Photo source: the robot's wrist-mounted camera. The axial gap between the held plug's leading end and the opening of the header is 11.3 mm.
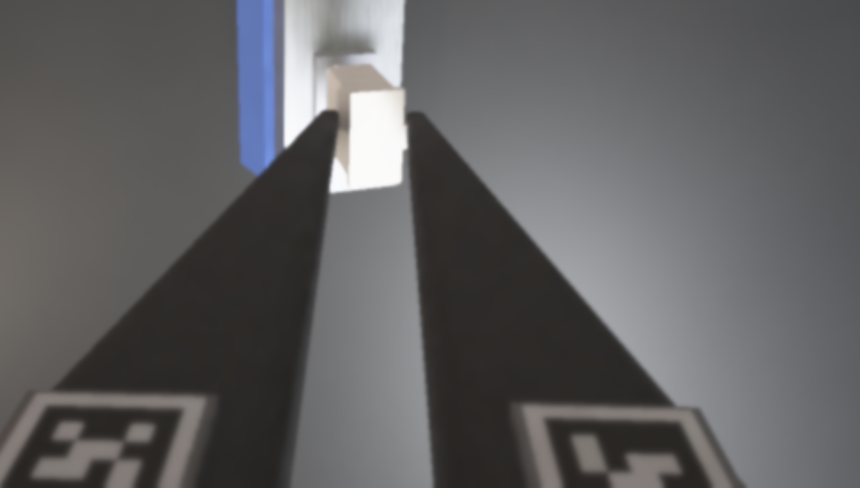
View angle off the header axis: 26 deg
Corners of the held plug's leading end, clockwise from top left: (327, 66), (373, 62), (370, 141), (326, 146)

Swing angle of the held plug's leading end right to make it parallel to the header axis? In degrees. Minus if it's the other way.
0
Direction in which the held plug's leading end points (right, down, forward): [-0.31, -0.31, 0.90]
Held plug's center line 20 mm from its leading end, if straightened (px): (375, 138)
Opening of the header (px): (348, 103)

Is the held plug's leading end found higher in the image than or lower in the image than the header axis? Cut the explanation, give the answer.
Higher

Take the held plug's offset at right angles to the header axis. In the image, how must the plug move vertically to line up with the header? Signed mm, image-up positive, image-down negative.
-4 mm
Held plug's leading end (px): (349, 104)
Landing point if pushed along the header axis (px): (337, 88)
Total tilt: 0 deg
